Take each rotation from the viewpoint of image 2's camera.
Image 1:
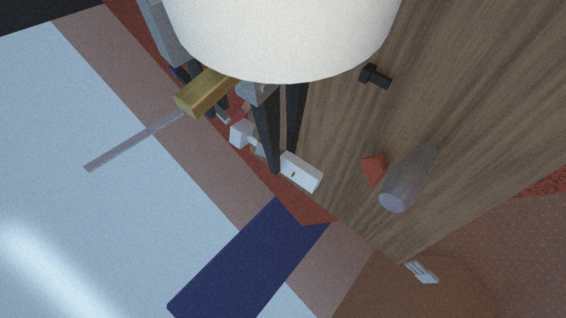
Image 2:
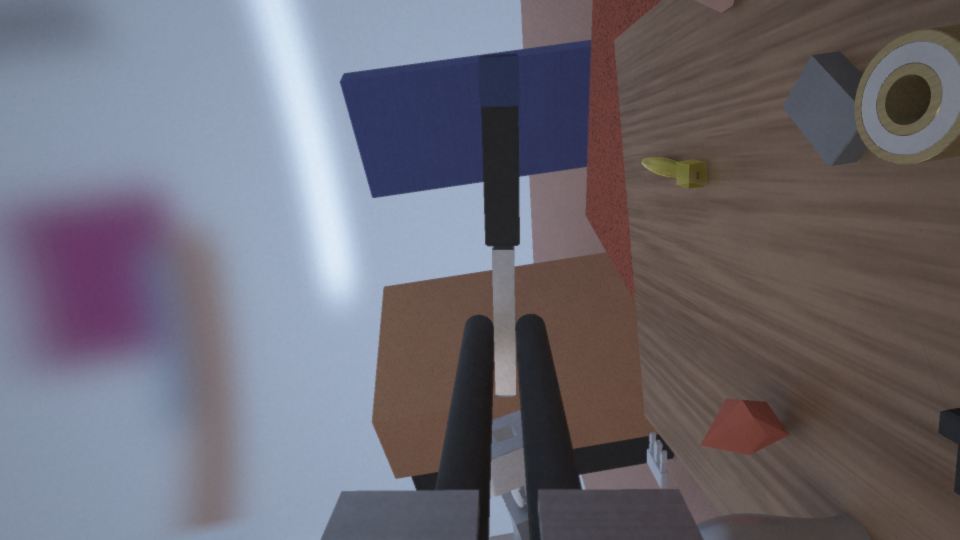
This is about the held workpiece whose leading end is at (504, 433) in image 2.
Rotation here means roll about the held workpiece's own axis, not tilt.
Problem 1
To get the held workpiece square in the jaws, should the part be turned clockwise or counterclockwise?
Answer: Clockwise

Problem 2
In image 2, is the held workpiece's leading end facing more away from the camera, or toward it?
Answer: Toward

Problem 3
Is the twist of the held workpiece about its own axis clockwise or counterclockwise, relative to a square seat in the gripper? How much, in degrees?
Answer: Counterclockwise, 21 deg
